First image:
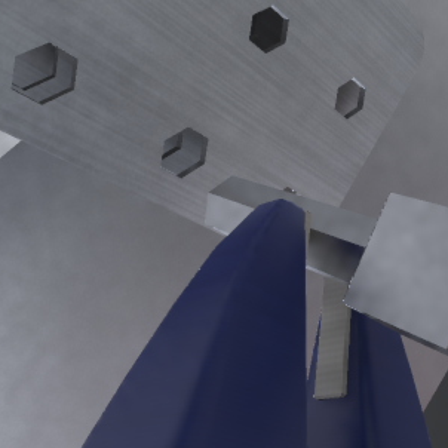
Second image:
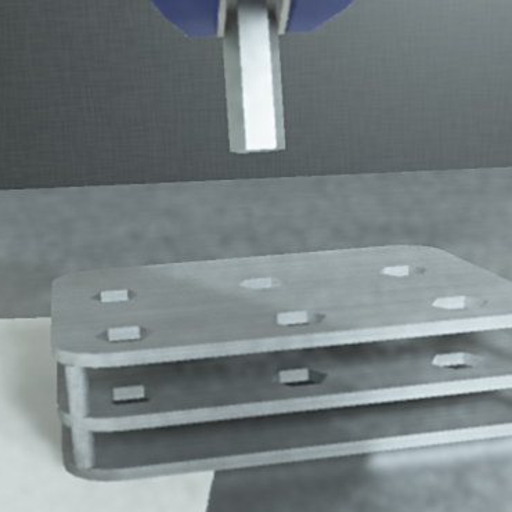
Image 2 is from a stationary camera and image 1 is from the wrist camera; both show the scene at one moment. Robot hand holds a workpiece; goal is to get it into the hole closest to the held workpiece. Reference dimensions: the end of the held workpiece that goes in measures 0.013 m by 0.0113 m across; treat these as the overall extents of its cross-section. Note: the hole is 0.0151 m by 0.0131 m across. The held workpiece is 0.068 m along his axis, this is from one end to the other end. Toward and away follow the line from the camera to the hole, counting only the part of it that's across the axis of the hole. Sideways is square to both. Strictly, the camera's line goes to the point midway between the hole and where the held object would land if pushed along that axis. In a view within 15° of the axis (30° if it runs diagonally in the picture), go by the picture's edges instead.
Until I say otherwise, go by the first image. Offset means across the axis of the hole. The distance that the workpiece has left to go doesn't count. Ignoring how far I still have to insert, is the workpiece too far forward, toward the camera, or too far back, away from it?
It's too far forward.

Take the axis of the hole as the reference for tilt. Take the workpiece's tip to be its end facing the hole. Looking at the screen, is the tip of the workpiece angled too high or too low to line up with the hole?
Too low

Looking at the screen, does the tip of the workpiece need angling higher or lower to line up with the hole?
Higher

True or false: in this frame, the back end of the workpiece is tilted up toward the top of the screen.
True
